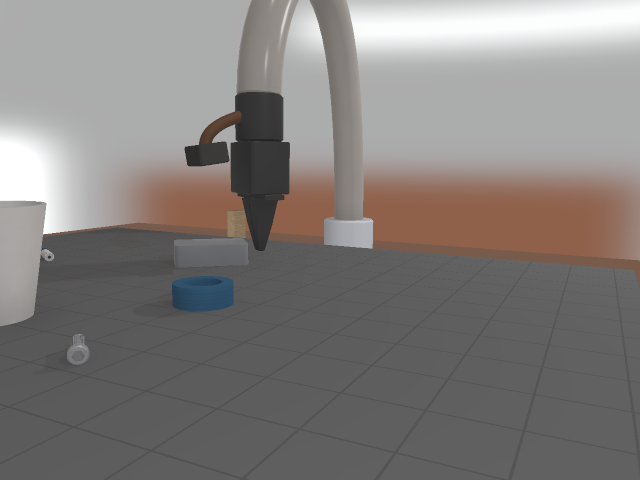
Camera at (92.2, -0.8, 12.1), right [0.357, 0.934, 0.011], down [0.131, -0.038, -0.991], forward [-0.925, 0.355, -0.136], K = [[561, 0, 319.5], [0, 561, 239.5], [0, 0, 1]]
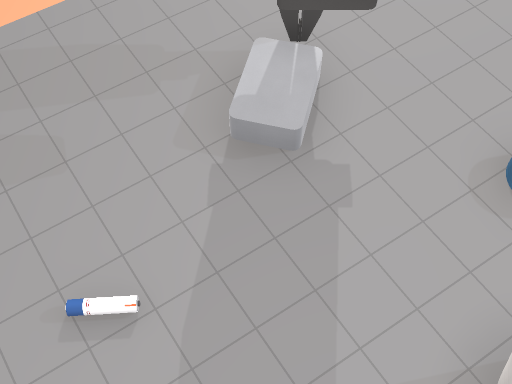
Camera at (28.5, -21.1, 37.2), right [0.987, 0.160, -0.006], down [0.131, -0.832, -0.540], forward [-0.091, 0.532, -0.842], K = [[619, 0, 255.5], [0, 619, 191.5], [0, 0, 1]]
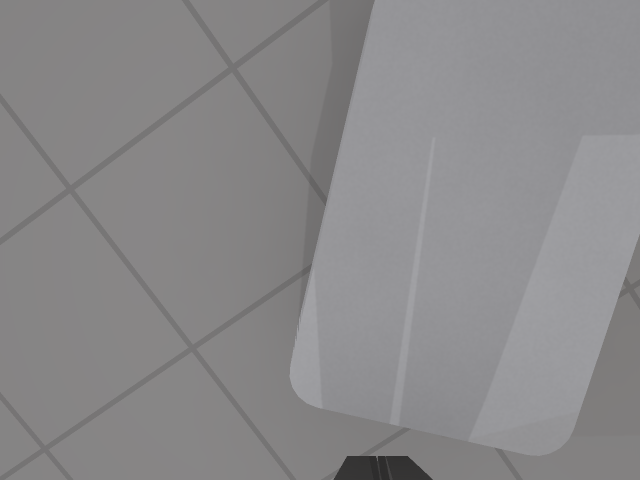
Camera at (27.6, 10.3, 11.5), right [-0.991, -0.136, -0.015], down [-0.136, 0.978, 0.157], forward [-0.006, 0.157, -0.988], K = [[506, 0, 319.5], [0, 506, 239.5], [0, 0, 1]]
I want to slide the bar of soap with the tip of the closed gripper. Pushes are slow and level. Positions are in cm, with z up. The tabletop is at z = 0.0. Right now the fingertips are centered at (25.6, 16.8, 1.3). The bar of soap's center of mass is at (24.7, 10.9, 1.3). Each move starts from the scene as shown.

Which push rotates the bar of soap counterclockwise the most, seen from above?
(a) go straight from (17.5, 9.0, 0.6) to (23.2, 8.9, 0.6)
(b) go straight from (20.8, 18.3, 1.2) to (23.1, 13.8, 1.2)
(a)

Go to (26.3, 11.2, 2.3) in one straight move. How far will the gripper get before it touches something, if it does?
About 1.0 cm

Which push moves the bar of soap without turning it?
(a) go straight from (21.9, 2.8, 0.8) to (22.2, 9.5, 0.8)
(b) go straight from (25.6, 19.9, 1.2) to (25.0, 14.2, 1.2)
(b)

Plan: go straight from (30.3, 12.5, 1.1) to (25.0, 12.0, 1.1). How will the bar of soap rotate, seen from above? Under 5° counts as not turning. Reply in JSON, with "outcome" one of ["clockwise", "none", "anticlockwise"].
{"outcome": "anticlockwise"}

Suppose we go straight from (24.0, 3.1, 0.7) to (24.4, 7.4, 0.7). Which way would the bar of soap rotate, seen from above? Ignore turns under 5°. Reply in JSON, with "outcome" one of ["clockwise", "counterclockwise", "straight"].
{"outcome": "straight"}

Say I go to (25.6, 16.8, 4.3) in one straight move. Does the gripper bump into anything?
No

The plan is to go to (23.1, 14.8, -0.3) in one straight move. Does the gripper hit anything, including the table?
Yes

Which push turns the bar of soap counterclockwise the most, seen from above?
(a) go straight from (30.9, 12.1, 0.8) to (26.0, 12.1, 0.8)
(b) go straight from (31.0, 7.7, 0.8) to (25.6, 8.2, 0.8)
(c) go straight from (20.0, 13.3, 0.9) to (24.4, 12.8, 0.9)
(a)

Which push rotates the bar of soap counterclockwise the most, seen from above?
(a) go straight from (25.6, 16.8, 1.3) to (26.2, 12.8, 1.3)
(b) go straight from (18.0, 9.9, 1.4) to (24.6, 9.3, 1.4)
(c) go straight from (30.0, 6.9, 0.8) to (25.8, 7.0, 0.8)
(b)
